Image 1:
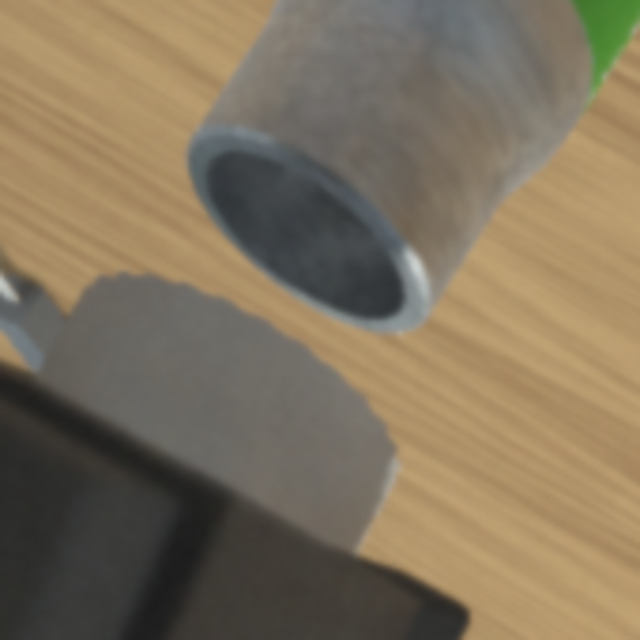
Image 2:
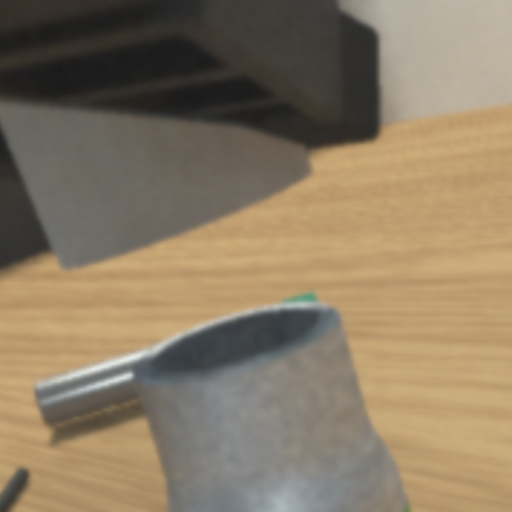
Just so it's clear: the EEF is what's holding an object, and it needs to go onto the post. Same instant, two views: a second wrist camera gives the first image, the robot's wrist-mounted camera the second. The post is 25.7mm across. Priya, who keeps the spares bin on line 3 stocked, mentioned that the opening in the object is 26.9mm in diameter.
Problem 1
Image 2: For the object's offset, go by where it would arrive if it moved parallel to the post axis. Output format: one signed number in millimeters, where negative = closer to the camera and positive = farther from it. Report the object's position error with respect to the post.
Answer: 2.1

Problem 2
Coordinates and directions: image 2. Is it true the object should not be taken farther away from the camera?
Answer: Yes

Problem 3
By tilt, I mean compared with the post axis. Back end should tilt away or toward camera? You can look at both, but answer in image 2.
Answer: toward

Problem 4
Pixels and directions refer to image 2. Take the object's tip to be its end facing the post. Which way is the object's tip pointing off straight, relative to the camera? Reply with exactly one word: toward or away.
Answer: toward

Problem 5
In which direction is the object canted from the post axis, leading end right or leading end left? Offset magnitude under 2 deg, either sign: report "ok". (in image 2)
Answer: Right
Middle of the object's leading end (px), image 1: (240, 391)
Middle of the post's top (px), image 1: (305, 240)
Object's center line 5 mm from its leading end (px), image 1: (214, 439)
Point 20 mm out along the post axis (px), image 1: (185, 424)
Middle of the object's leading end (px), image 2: (187, 219)
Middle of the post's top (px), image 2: (234, 338)
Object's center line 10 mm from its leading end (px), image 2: (155, 137)
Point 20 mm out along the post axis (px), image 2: (185, 175)
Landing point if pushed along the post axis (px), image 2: (222, 337)
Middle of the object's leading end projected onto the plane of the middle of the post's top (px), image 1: (329, 254)
